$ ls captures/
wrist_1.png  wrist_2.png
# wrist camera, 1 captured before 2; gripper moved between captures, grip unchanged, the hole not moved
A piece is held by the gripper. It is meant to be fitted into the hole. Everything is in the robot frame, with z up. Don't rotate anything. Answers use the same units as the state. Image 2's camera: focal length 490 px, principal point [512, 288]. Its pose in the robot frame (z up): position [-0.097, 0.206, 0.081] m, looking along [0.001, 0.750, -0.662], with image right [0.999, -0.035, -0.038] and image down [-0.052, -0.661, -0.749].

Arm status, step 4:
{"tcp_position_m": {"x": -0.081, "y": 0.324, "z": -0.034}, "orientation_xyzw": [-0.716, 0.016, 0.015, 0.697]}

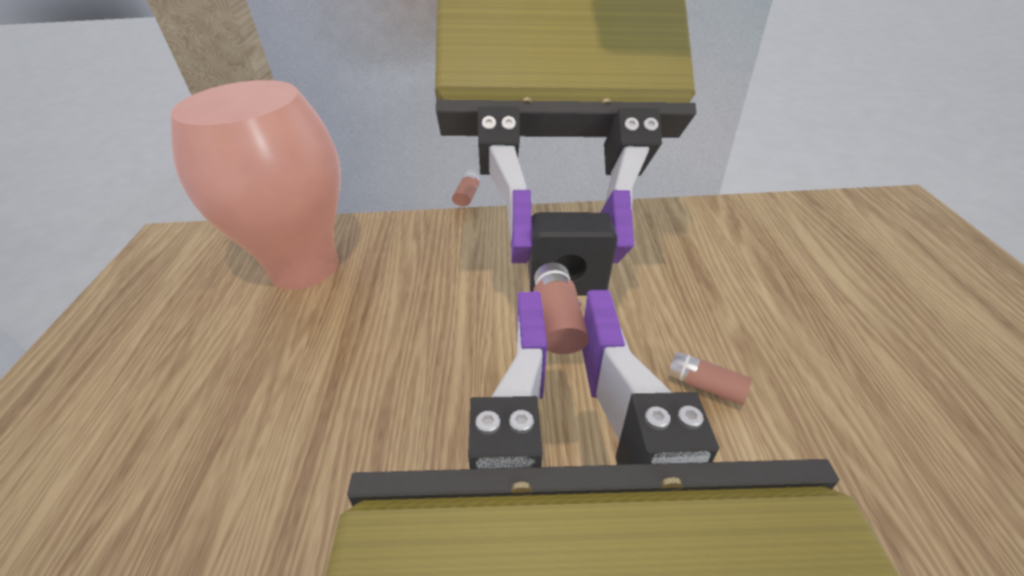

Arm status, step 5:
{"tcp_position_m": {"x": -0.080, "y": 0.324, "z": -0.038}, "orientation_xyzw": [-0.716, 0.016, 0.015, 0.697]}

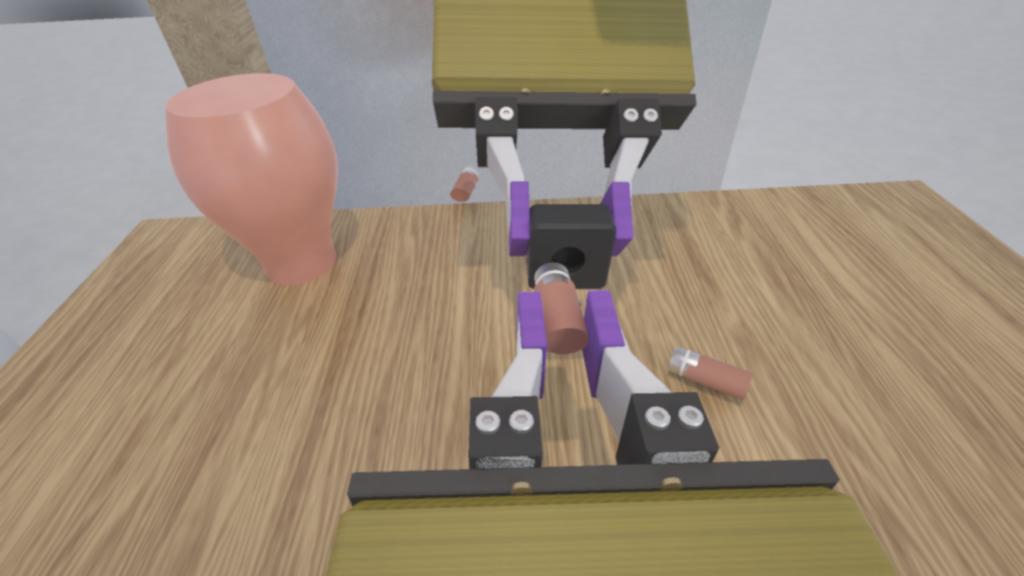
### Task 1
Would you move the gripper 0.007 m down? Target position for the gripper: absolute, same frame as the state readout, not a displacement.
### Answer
{"x": -0.080, "y": 0.324, "z": -0.045}
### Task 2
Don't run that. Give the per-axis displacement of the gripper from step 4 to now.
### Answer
{"x": 0.001, "y": 0.000, "z": -0.004}
